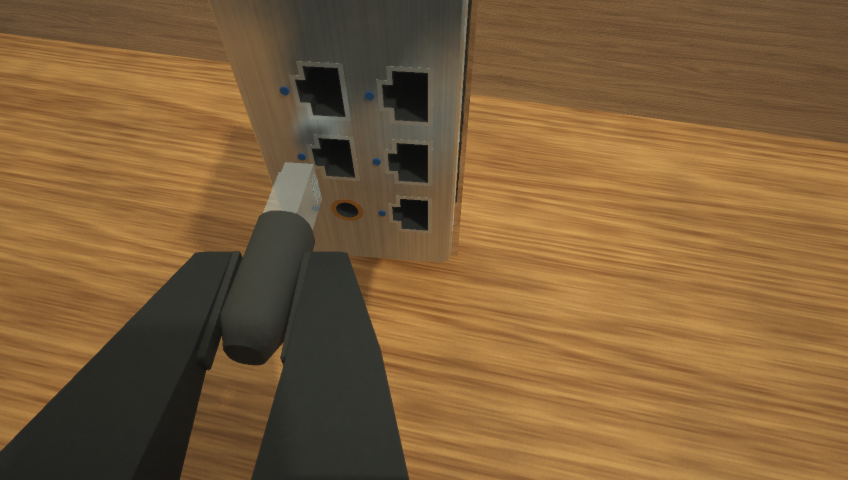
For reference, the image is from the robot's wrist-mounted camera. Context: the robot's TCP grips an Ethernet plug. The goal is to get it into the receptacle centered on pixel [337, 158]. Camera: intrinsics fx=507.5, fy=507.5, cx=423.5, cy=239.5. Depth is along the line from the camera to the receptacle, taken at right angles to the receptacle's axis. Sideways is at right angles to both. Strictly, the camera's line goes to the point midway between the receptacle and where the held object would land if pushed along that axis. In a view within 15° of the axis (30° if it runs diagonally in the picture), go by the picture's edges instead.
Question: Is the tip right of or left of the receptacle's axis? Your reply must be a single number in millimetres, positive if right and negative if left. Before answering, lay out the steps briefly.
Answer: Tip at [304, 180], receptacle at [337, 158]
Gap along the axis ≈ 6.5 mm
Pushed straight in, it lands at [311, 161]
Its miss has a component of 24.4 px left
Scale that way ≈ 4.26 px/mm
Offset = 24.4 / 4.26 = 5.7 mm
Answer: -5.7
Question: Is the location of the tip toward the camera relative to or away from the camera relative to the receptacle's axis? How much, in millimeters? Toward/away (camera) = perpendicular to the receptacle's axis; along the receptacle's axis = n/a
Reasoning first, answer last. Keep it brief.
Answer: Tip at [304, 180], receptacle at [337, 158]
Gap along the axis ≈ 6.5 mm
Pushed straight in, it lands at [311, 161]
Its miss has a component of 11.1 px away from the camera
Scale that way ≈ 2.88 px/mm
Offset = 11.1 / 2.88 = 3.9 mm
Answer: Away, 3.9 mm
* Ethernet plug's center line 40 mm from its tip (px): [252, 333]
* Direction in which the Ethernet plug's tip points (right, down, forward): [0.10, -0.79, 0.61]
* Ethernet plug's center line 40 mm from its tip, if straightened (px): [252, 333]
